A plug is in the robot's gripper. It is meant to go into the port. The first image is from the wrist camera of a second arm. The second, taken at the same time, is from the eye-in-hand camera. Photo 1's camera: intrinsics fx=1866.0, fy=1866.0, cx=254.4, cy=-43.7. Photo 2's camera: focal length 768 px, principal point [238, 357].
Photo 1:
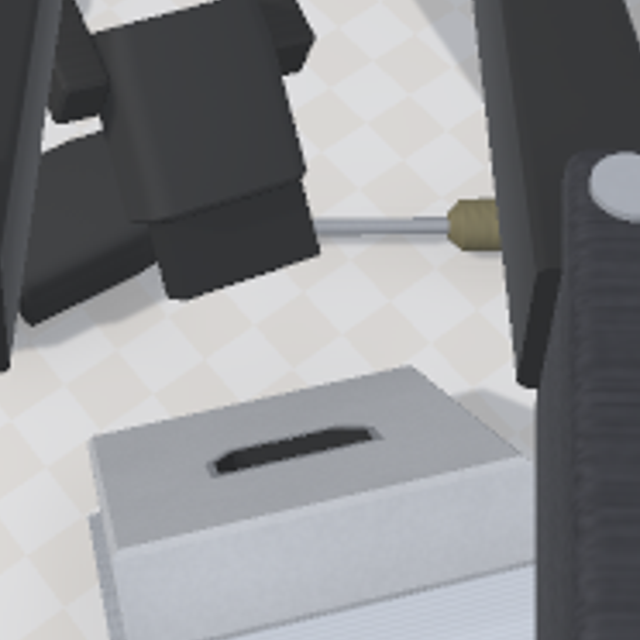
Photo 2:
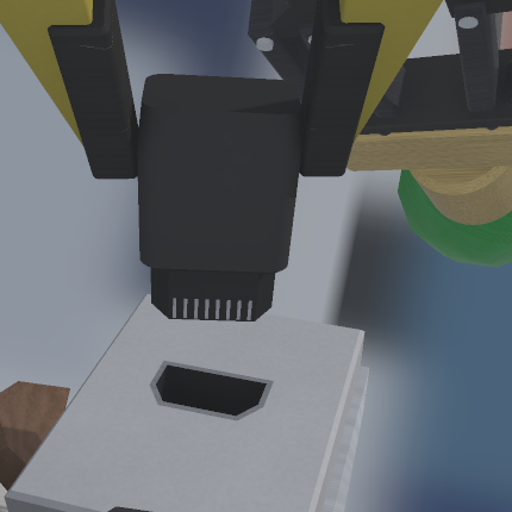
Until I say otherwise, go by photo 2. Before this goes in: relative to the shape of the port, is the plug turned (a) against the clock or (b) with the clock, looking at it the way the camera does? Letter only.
a

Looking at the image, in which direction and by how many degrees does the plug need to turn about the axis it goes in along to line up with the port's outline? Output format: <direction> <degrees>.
clockwise 17.9

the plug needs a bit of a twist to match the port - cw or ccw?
cw

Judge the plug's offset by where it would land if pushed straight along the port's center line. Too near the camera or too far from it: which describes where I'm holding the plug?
Too near the camera.

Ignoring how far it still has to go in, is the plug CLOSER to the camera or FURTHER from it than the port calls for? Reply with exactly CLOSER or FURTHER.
CLOSER

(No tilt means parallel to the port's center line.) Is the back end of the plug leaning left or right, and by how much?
Right, 3.4°

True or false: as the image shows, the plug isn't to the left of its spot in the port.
True

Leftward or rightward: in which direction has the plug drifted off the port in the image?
Rightward

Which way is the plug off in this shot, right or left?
It's off to the right.

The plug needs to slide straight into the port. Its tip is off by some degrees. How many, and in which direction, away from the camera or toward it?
2.0 degrees, away from the camera.

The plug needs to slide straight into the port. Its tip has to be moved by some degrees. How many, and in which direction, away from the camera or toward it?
2.0 degrees, toward the camera.

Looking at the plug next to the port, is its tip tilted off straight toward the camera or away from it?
Its tip is tilted off away from the camera.
